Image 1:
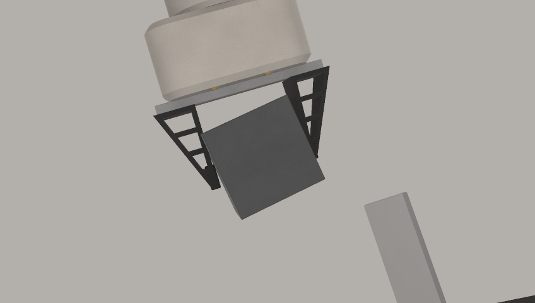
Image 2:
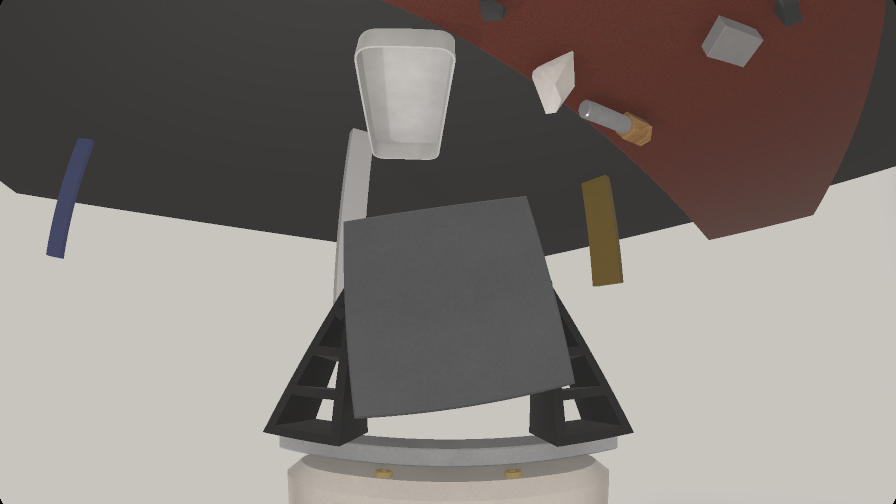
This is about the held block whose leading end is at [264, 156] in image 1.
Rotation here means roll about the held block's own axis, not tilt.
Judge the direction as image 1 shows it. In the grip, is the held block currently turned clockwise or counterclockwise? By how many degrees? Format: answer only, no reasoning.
counterclockwise, 9°

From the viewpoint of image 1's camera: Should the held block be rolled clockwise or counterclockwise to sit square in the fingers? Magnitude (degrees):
clockwise, 9°

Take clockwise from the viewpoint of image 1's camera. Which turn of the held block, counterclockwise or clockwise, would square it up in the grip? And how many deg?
clockwise, 9°

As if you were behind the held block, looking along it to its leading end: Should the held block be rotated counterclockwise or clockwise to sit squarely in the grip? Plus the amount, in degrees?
counterclockwise, 9°

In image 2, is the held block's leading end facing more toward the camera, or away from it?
toward
